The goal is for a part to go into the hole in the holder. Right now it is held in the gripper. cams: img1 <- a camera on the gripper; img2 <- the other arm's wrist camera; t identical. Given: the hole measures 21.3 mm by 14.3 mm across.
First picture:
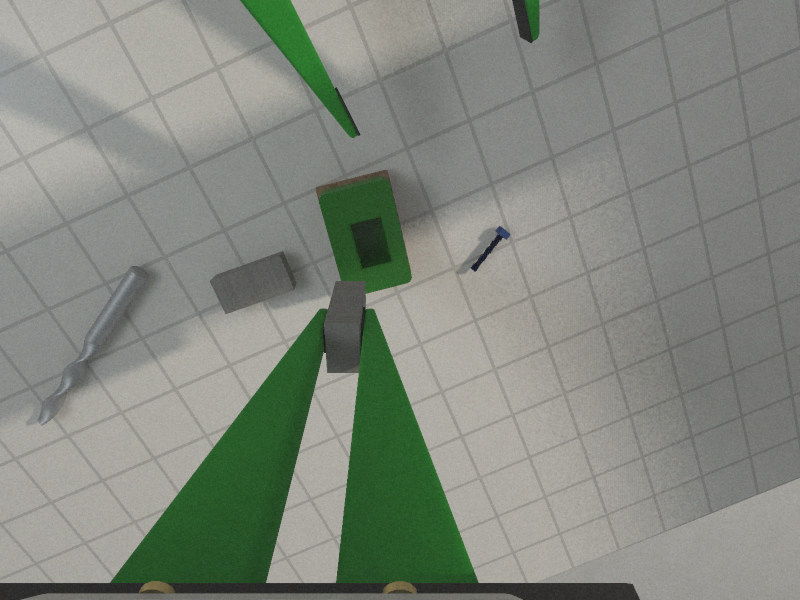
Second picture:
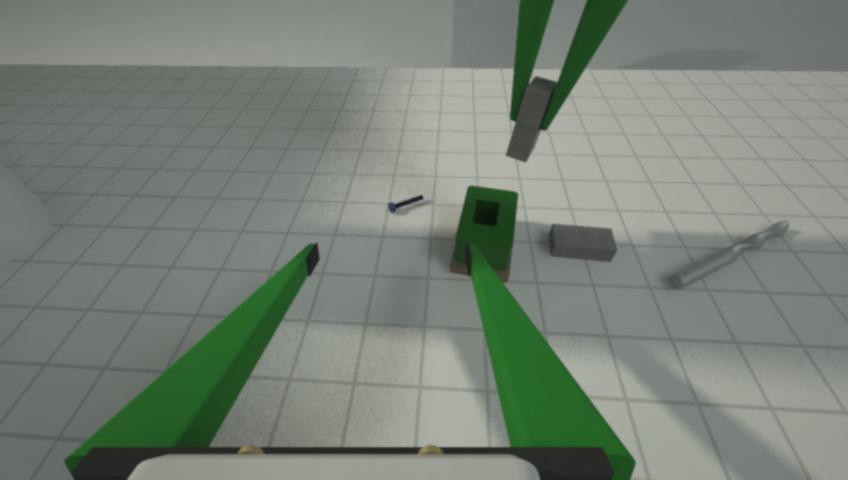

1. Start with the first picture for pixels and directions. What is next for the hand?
Swing the part's tail end 5° right and 6° up in the image, pivoting on its tip. Turn it 13° counterclockwise, as seen from its tail end. Move the part 10.0 mm right and 15.8 mm up in the image. Then guide it straight in.
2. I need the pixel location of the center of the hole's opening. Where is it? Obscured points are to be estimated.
[371, 243]
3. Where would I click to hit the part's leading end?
[351, 302]
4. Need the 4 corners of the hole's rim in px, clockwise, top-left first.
[350, 224], [381, 217], [392, 261], [362, 269]
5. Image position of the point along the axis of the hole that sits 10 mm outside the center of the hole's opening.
[372, 248]
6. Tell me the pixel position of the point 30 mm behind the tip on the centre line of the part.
[344, 338]
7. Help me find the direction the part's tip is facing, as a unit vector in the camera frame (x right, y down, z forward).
[0.00, -0.41, 0.91]
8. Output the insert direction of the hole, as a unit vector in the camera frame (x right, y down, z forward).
[-0.09, -0.31, 0.95]
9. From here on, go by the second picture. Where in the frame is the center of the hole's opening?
[486, 211]
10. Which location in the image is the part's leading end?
[520, 151]
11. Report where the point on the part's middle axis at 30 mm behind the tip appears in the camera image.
[537, 99]
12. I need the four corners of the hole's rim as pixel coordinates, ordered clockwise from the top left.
[476, 198], [499, 201], [496, 225], [471, 222]
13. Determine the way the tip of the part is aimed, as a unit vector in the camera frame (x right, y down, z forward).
[-0.11, 0.70, 0.70]
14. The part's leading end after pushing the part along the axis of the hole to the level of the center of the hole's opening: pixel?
[510, 200]
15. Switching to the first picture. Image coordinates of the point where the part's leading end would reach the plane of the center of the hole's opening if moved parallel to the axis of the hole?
[350, 277]
